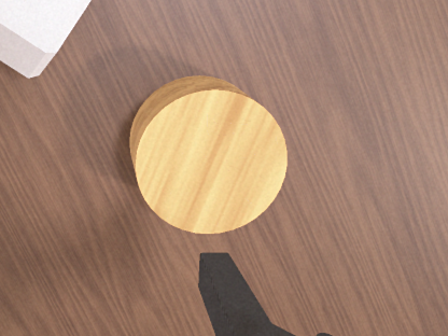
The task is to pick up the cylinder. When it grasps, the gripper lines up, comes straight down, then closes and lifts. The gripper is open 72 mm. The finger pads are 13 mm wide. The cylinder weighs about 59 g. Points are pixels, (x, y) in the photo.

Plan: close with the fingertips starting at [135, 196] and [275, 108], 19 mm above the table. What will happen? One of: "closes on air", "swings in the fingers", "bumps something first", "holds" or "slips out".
holds
